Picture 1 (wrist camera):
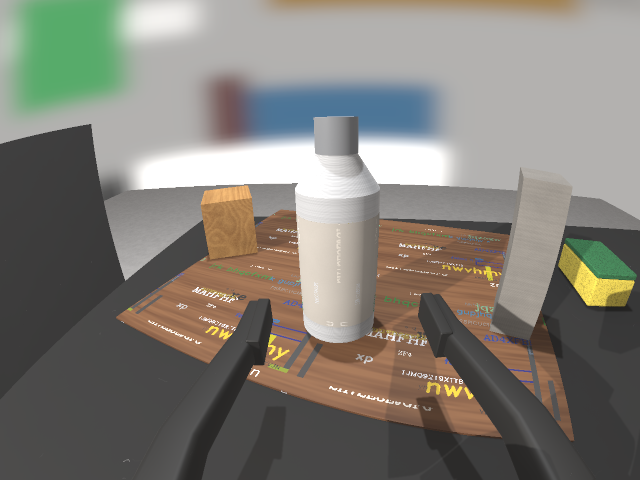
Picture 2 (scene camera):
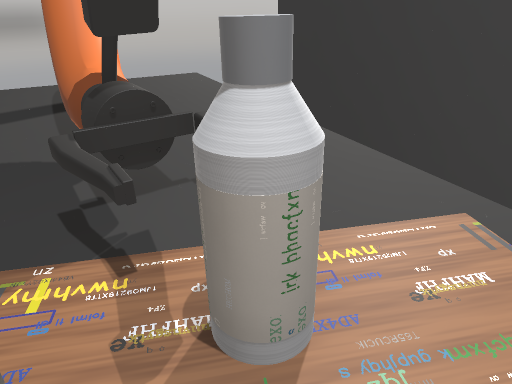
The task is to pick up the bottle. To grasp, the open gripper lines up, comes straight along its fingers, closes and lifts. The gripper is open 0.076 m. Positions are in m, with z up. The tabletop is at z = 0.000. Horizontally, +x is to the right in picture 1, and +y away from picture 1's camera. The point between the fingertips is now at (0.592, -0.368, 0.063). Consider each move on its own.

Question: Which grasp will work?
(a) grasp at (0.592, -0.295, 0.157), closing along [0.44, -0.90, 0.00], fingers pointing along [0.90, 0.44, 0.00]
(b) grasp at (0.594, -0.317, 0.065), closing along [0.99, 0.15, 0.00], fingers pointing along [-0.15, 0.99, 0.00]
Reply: (a)

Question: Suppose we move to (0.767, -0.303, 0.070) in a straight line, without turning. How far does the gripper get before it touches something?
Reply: About 0.093 m

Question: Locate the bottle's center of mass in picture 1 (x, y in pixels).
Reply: (338, 247)

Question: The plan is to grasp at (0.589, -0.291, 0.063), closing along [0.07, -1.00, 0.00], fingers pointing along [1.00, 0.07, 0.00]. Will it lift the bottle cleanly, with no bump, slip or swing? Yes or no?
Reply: Yes

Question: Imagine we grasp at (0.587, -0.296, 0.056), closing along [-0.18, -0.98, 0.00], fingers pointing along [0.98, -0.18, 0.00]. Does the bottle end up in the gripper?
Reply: Yes

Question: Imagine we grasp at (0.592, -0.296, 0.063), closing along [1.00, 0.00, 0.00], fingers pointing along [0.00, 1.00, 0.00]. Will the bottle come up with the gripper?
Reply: Yes
